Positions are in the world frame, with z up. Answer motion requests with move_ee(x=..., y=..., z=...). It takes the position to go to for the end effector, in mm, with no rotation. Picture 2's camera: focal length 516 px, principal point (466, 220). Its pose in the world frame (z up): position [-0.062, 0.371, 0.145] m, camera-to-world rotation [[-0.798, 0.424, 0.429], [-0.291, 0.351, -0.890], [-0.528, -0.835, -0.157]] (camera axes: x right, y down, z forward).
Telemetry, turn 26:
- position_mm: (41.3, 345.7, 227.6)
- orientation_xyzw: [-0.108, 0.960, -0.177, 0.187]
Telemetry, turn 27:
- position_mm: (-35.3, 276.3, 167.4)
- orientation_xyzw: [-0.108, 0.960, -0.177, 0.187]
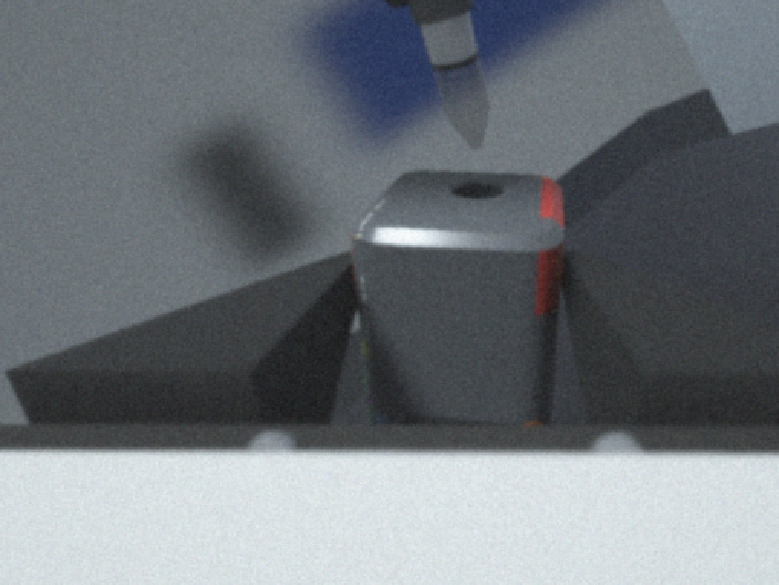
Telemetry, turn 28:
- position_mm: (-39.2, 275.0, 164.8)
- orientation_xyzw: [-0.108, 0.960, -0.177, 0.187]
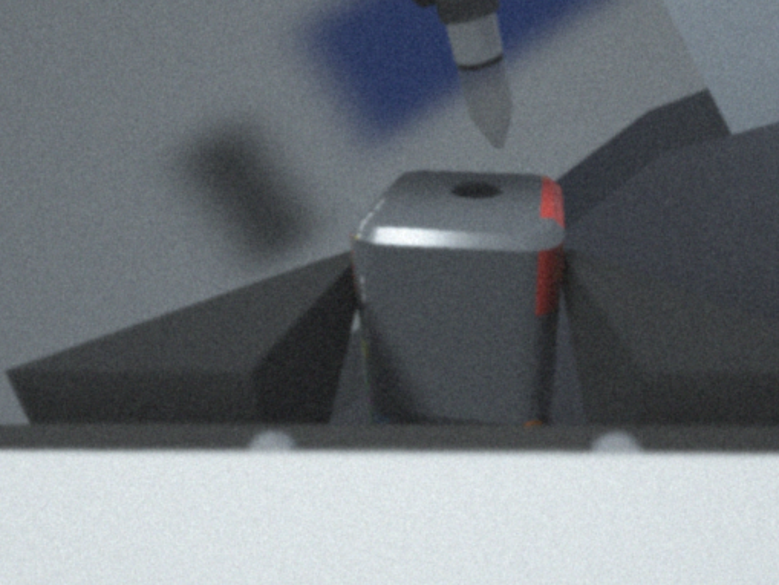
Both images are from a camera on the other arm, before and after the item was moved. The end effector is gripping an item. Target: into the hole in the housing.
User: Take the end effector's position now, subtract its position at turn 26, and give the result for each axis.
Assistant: (-80.5, -70.7, -62.8)
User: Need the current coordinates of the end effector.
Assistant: (-39.2, 275.0, 164.8)
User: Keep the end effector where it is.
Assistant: move_ee(x=-39.2, y=275.0, z=164.8)
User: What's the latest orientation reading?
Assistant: [-0.108, 0.960, -0.177, 0.187]
